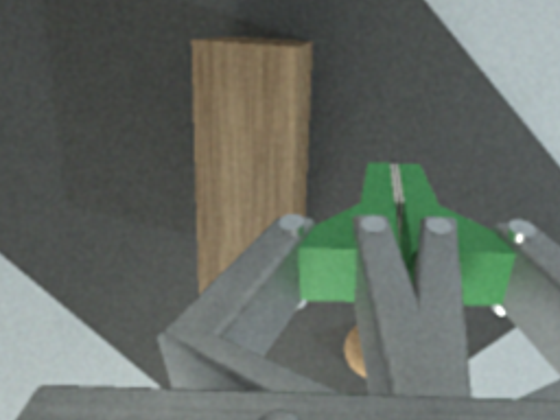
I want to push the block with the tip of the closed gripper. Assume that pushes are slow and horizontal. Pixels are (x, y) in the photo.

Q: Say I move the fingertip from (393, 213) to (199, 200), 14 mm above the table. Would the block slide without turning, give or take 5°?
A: No
